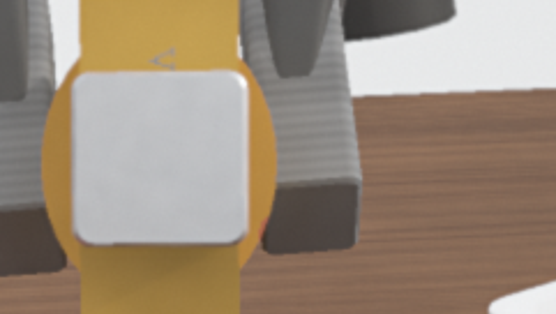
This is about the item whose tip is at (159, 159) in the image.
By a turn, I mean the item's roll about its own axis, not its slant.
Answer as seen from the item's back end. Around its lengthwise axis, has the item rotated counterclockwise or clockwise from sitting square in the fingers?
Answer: Counterclockwise

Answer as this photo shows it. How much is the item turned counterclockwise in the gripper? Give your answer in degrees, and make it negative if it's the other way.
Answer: -4

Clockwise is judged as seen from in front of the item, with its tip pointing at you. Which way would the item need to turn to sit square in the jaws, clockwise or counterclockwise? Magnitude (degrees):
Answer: Counterclockwise, 4 degrees

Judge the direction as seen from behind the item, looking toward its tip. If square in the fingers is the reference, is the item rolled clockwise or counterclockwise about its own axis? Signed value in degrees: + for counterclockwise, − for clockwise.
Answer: 4
